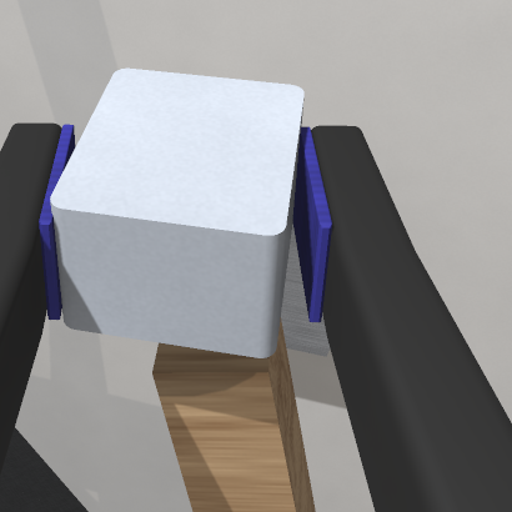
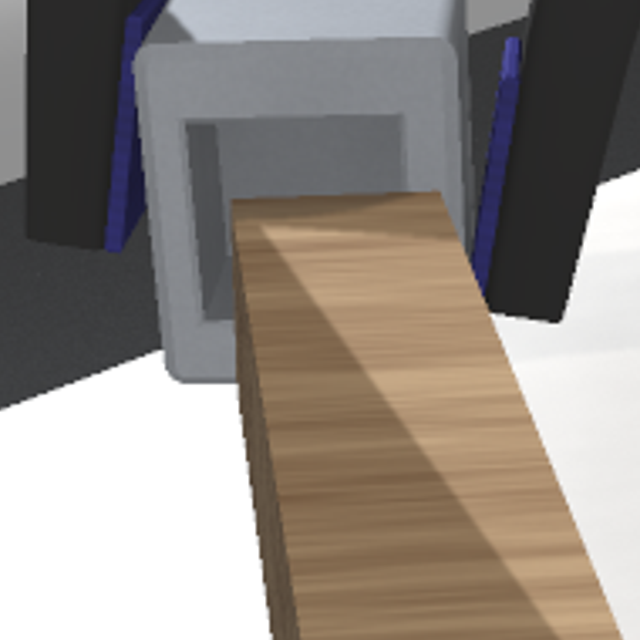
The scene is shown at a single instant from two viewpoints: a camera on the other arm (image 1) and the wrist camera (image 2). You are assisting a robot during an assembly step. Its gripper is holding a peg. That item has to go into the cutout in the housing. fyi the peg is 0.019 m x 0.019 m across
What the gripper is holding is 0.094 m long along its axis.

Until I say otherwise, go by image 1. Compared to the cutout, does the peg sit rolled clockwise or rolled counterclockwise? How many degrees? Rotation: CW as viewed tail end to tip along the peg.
2.8° clockwise

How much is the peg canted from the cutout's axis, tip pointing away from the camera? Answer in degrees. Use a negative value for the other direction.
1.6

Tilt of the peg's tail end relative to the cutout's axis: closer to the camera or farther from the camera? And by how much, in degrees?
1.6° closer

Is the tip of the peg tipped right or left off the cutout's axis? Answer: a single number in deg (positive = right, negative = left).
-10.4

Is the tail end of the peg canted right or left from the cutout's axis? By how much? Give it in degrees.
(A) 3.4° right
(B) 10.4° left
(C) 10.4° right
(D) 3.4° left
C
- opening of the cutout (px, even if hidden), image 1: (185, 260)
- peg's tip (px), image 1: (216, 326)
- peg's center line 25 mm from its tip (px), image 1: (238, 423)
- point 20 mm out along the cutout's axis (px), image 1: (185, 346)
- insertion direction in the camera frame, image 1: [0.00, -0.86, -0.51]
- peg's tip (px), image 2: (336, 292)
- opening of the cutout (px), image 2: (298, 223)
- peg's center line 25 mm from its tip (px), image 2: (365, 404)
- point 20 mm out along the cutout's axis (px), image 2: (276, 301)
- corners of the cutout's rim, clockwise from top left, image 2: (184, 124), (398, 119), (409, 319), (203, 323)
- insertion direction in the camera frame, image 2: [0.03, -0.45, 0.89]
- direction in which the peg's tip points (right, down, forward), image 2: [-0.15, -0.44, 0.89]
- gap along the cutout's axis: 15.4 mm
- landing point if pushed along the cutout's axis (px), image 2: (350, 233)
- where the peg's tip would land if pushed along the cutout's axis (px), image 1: (217, 260)
